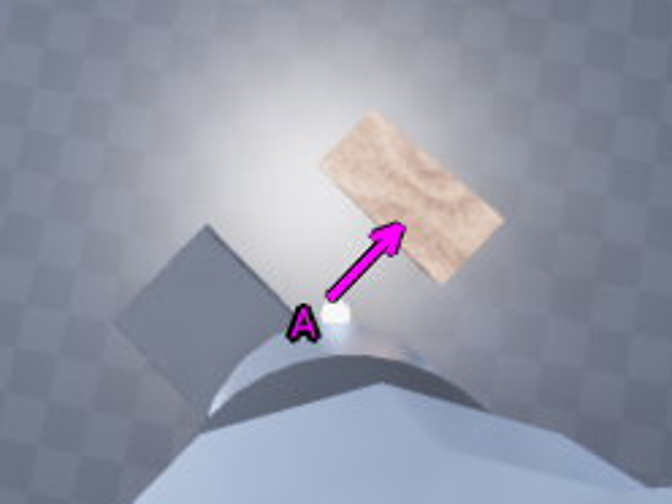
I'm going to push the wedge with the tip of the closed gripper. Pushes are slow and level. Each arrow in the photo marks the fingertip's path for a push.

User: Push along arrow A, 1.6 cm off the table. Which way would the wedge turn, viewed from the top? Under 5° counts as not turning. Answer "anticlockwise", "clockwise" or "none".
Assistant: none
